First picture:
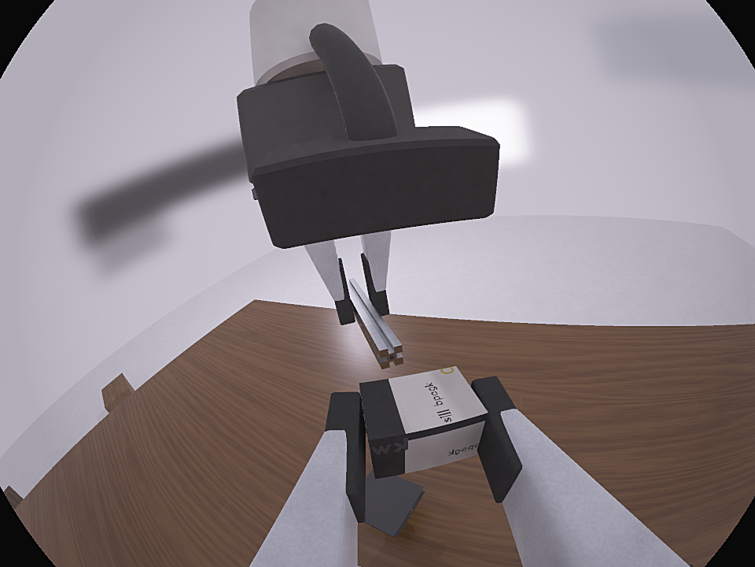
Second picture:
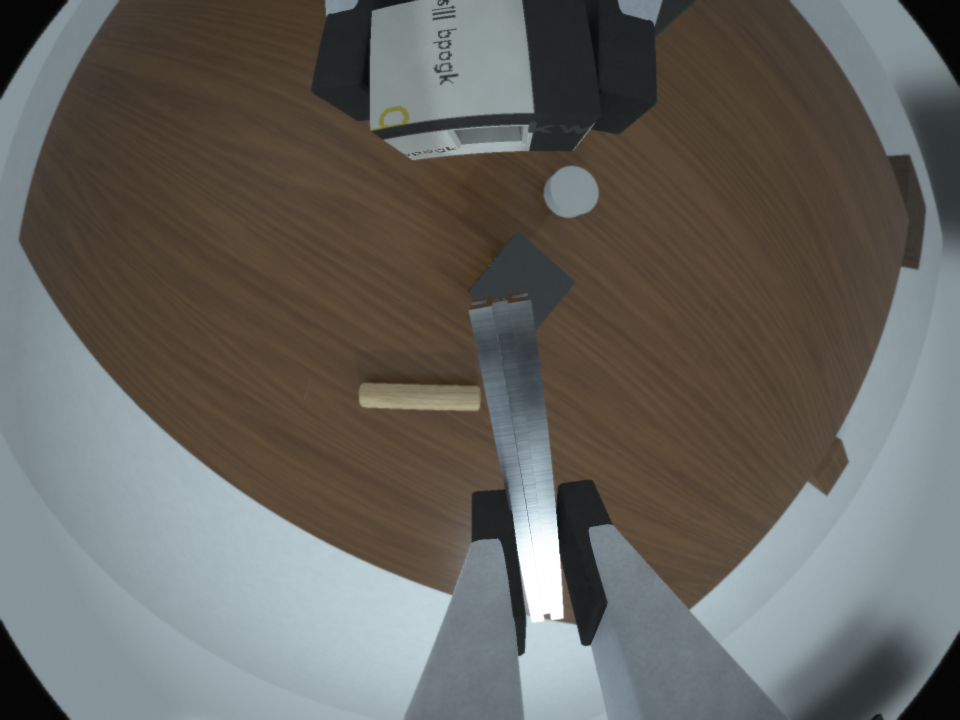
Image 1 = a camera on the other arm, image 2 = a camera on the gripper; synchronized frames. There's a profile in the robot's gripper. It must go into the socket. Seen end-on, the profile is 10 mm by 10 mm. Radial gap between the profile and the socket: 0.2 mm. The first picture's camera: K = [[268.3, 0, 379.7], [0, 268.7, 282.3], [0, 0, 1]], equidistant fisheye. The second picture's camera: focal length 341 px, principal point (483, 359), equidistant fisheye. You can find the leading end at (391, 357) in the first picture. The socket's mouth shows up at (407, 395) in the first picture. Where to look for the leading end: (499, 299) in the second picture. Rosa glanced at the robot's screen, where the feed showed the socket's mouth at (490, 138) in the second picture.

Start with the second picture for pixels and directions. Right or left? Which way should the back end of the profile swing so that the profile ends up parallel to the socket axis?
Left

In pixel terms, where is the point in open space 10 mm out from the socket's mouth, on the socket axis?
(493, 196)

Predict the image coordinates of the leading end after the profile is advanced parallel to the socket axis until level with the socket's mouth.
(491, 141)

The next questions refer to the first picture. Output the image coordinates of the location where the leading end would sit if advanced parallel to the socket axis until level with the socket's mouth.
(407, 400)

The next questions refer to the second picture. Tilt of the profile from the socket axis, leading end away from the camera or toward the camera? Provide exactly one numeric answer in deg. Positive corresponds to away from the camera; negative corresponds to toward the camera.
+1

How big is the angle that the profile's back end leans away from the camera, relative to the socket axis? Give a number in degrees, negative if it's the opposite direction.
-1

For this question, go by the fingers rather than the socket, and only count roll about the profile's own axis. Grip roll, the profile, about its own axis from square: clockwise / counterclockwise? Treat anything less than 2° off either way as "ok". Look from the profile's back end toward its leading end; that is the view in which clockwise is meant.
Counterclockwise

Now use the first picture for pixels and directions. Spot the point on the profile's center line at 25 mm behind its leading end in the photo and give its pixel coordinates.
(375, 331)

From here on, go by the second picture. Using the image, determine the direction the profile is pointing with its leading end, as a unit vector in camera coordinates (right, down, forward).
[-0.18, -0.93, -0.33]

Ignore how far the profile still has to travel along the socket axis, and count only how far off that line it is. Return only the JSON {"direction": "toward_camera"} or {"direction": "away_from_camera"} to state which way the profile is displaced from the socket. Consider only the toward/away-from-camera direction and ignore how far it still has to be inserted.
{"direction": "away_from_camera"}

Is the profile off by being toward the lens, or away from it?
Away from the lens, 2 mm.

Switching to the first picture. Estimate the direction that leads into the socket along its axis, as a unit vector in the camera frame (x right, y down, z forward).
[0.16, 0.31, -0.94]

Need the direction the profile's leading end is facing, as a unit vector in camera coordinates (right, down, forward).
[0.29, 0.29, -0.91]

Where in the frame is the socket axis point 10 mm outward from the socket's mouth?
(401, 377)

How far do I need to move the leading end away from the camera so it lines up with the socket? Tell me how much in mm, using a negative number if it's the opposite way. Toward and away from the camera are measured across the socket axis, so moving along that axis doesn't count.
-2

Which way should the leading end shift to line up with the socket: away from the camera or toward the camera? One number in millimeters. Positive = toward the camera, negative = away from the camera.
+2
